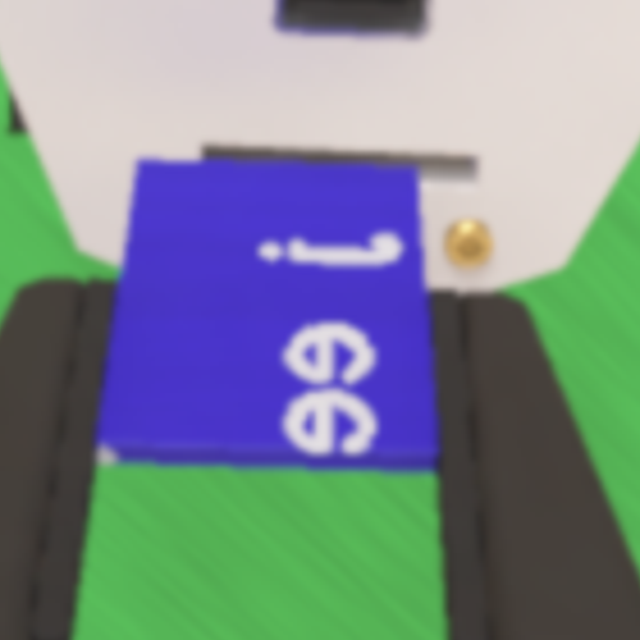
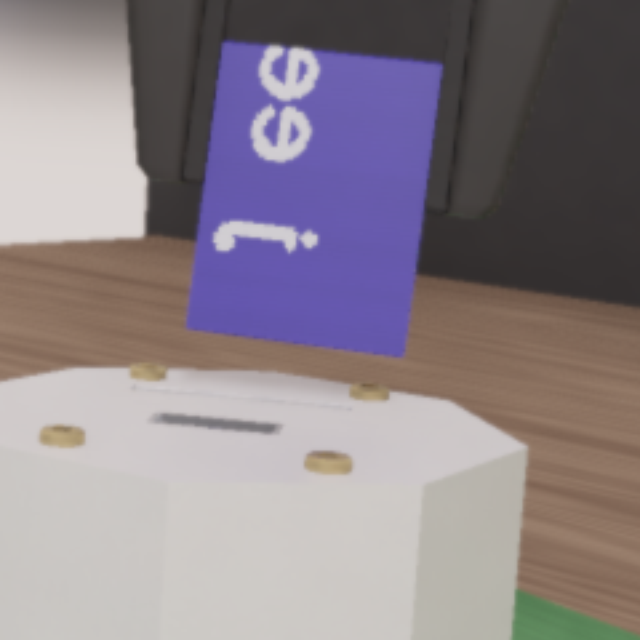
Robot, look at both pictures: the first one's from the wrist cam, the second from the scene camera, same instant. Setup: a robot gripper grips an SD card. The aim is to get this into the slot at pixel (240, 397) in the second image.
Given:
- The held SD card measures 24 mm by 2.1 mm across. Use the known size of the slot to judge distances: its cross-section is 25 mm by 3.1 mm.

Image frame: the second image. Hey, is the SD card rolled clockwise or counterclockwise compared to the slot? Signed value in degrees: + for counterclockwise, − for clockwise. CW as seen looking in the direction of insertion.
2

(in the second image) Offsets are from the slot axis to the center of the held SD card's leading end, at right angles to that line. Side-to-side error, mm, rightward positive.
5.5 mm

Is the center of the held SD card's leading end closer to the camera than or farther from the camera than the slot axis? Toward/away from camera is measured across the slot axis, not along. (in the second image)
Closer

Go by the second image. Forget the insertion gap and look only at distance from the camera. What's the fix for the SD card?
Move it away from the camera.

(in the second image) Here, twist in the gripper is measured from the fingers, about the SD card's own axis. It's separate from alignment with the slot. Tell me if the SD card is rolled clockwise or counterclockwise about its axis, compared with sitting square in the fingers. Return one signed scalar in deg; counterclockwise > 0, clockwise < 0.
0

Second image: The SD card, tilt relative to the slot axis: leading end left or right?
Left

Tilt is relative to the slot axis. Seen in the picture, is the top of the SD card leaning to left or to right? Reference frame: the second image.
right

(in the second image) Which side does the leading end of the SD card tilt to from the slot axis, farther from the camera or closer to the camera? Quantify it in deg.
7° closer

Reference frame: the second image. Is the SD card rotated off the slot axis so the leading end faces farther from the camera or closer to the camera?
Closer
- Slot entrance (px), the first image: (339, 166)
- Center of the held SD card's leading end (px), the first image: (277, 171)
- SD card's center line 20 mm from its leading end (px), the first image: (271, 338)
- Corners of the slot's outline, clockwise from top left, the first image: (201, 145), (478, 156), (475, 187), (199, 176)
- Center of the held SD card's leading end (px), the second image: (294, 343)
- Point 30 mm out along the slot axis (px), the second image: (257, 130)
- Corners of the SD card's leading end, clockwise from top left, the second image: (185, 329), (188, 328), (403, 357), (403, 358)
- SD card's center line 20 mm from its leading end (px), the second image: (318, 162)
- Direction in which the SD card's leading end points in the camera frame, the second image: [-0.13, 0.99, 0.03]
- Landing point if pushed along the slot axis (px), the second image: (289, 407)
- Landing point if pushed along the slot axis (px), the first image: (274, 128)
